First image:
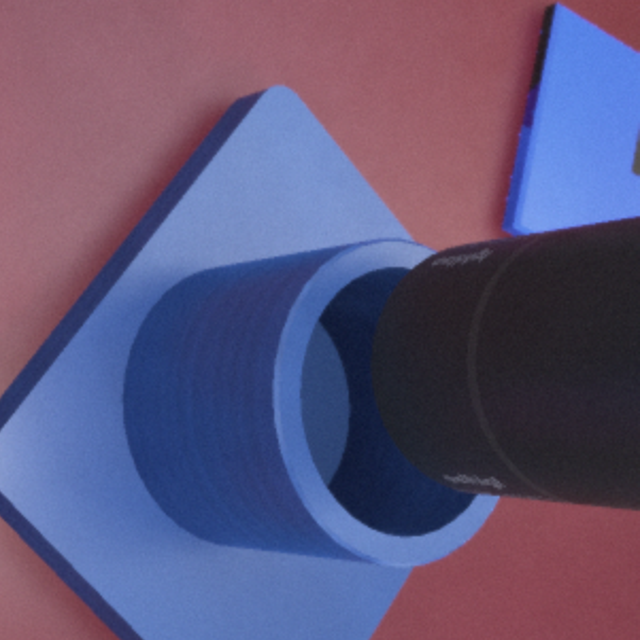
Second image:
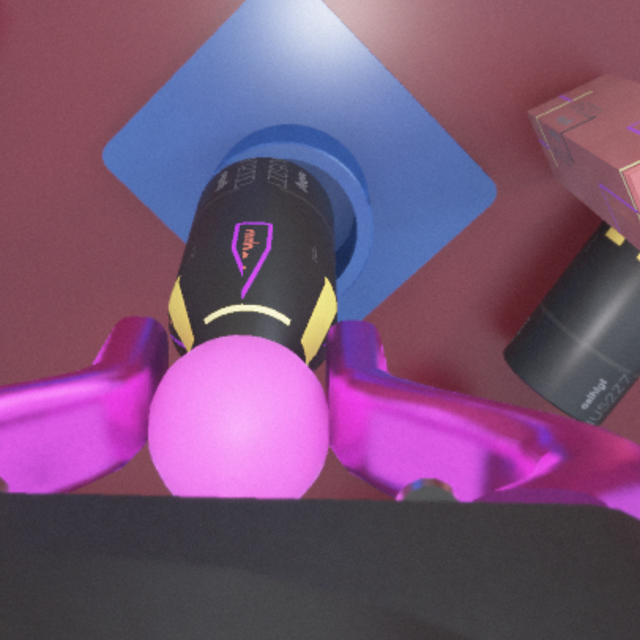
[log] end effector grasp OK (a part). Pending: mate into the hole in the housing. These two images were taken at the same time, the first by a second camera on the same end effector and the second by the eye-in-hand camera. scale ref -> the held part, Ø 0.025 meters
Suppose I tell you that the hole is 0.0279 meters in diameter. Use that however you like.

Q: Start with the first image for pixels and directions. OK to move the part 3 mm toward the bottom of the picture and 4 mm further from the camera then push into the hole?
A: Not yet. That move goes the wrong way. Tilt the part's rear end 11 degrees further from the camera, pivoting on its leading end. Shift the part 3 mm toward the bottom of the picture and 4 mm nearer to the camera. Then guide it straight in.
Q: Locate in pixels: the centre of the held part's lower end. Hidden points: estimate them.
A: (479, 368)
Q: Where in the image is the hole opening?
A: (404, 401)
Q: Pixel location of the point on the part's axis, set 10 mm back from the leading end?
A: (558, 366)
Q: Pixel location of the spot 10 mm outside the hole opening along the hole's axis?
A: (491, 398)
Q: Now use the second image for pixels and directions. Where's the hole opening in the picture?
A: (283, 231)
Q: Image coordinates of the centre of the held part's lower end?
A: (265, 220)
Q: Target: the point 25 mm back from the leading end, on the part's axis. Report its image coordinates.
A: (257, 286)
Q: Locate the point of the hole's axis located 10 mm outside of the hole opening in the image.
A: (280, 245)
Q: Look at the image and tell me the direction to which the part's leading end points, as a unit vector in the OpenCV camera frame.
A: [0.03, -0.44, 0.90]
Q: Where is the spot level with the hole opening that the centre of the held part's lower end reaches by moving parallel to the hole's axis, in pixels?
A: (267, 212)
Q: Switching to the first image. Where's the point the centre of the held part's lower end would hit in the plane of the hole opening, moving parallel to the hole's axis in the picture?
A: (428, 371)
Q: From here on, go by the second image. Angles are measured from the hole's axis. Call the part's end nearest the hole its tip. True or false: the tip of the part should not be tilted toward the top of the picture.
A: True
